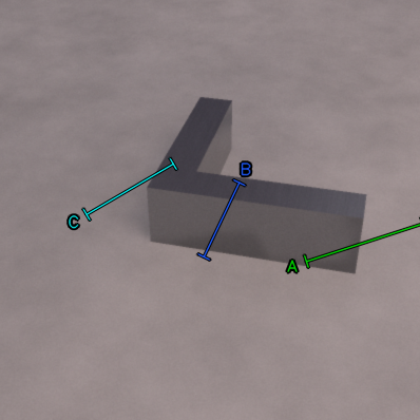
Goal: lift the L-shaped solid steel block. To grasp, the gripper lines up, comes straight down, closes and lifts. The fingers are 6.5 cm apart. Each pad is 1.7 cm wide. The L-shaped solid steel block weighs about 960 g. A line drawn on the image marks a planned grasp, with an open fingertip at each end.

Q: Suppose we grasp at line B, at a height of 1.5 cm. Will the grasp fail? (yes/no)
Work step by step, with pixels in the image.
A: Open fingertips: [203, 256] and [239, 182]
Way in: clear.
The fingers overlap it by 1.9 cm from their tips.
Width at the pads: 1.9 cm
Once gripped, the pads press on it head-on.
Weight: about 960 g
Center of mass: [228, 189], 2.2 cm horizontally from the middle of where it's gripped
The pads can hold that.
Answer: no
